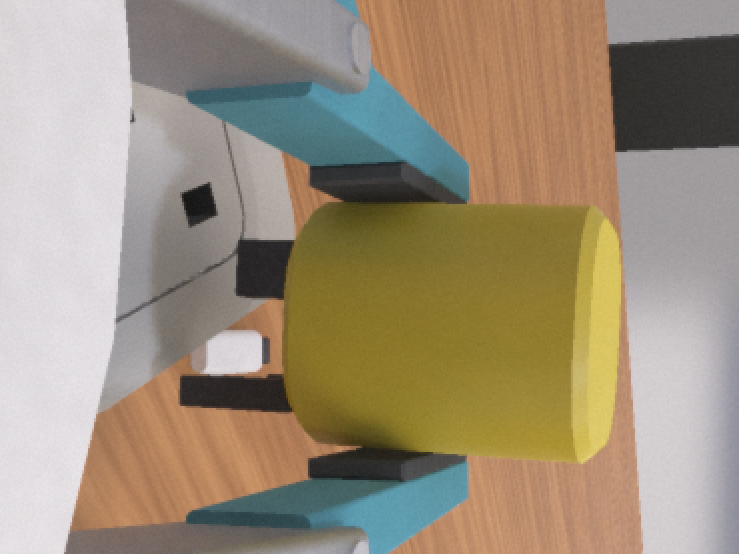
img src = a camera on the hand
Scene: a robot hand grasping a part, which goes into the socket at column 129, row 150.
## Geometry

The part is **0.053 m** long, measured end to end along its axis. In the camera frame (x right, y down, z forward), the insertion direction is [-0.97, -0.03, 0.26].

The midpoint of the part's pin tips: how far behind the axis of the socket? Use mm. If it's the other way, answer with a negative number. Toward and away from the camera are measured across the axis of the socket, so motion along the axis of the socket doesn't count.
14.2
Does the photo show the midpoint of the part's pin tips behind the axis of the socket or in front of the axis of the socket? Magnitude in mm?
behind, 14.2 mm
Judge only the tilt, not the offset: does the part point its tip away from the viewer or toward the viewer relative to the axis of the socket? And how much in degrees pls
toward, 3 deg
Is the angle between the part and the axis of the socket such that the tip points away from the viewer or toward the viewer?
toward
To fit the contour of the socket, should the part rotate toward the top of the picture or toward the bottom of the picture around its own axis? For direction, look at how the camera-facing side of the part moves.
down
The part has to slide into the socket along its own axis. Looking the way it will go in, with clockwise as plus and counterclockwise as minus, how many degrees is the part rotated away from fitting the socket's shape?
+25°
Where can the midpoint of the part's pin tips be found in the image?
[239, 321]
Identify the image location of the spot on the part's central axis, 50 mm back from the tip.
[586, 336]
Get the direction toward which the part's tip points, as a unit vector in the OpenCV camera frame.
[-0.98, -0.05, 0.21]
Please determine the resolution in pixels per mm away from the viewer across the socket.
5.7
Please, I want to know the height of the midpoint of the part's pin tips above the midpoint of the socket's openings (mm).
4.3 mm
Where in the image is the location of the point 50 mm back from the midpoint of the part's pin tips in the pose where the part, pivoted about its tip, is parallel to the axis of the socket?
[583, 324]
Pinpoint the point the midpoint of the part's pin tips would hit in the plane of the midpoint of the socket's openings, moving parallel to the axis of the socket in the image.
[213, 321]
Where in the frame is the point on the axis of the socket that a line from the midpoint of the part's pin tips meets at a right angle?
[159, 149]
